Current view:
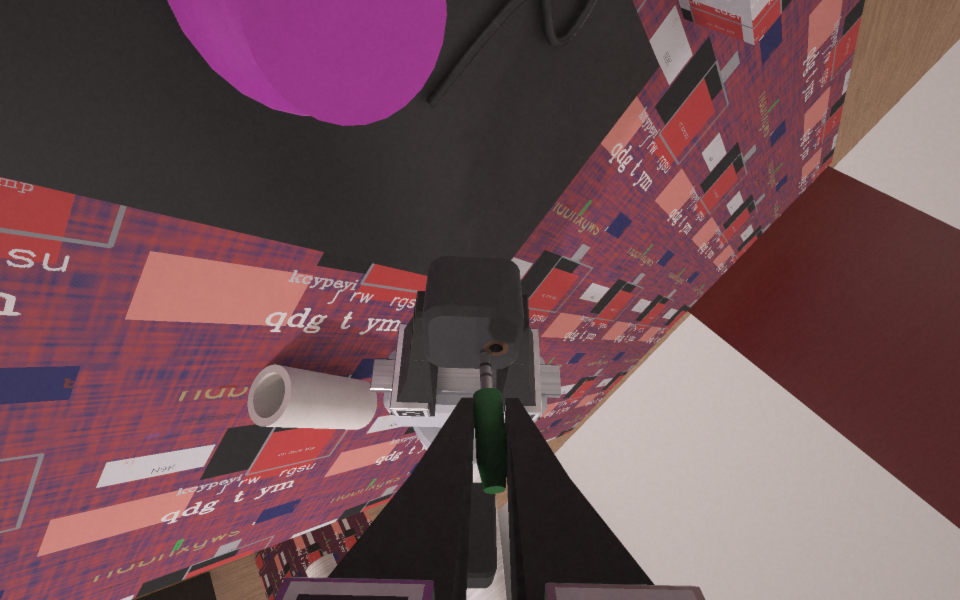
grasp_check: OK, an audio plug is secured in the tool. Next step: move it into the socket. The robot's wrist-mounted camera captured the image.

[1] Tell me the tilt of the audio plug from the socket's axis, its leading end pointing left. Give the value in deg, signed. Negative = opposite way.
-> +3

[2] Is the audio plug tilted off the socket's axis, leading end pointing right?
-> No

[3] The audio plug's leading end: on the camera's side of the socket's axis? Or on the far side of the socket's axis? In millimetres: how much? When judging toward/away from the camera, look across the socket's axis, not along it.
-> Far side, 2.5 mm

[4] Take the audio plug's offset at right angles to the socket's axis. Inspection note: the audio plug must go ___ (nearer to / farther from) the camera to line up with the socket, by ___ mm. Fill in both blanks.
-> Nearer to, 2.5 mm

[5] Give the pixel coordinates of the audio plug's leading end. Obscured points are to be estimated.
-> x=484, y=353

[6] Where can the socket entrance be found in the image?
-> x=496, y=348

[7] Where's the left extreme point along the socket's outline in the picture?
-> x=488, y=348

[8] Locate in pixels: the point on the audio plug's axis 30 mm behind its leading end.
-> x=491, y=451

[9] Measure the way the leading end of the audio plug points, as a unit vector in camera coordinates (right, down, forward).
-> [-0.06, -0.73, 0.68]

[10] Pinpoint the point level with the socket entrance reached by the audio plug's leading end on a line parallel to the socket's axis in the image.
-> x=484, y=353
